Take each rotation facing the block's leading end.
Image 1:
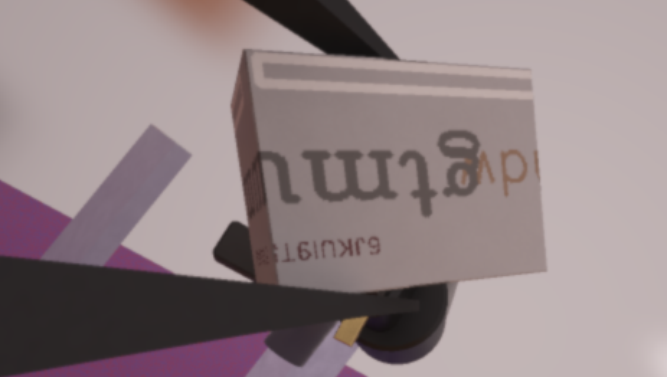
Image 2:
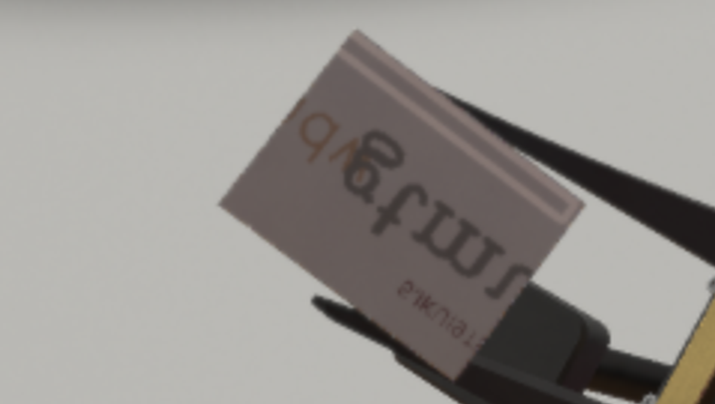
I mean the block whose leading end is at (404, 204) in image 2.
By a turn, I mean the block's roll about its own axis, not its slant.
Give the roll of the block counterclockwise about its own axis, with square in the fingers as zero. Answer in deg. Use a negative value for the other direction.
-8.2

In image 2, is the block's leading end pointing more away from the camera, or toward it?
toward

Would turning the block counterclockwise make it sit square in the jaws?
yes

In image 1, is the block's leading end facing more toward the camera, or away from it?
away
